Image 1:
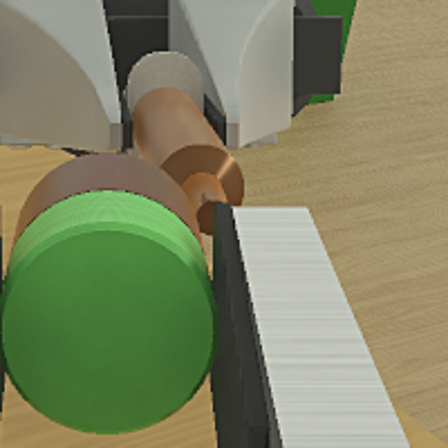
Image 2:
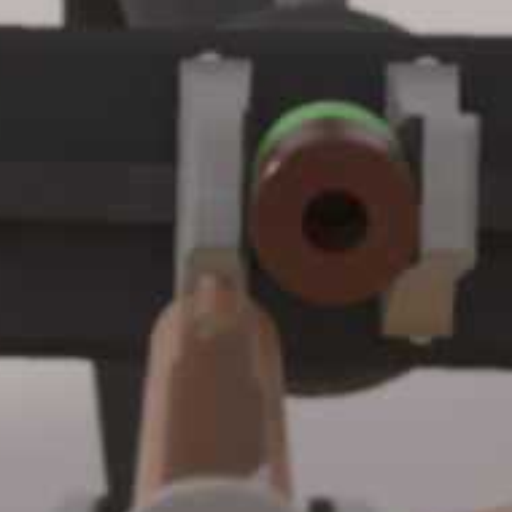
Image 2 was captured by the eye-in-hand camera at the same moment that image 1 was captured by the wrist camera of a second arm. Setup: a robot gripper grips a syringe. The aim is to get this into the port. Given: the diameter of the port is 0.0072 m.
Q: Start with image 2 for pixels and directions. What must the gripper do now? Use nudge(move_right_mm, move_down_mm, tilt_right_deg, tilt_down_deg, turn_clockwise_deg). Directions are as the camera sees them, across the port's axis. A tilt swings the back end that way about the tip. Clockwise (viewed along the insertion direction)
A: nudge(12.2, -3.0, -2, -3, 0)
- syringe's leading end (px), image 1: [214, 218]
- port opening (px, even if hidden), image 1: [107, 241]
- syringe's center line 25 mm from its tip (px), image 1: [194, 178]
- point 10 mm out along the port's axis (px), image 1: [107, 215]
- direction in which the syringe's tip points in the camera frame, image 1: [0.03, 0.17, -0.98]
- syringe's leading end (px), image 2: [214, 294]
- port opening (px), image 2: [335, 222]
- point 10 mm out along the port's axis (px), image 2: [337, 241]
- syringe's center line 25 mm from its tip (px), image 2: [214, 377]
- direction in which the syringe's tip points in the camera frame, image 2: [0.00, -0.26, 0.97]
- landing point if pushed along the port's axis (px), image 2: [221, 248]
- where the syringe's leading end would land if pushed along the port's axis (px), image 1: [229, 272]
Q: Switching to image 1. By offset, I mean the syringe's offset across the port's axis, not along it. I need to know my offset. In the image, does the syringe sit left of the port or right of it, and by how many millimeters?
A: Right of it, 11.5 mm
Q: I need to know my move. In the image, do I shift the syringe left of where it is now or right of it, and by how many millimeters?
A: Left of it, 11.5 mm
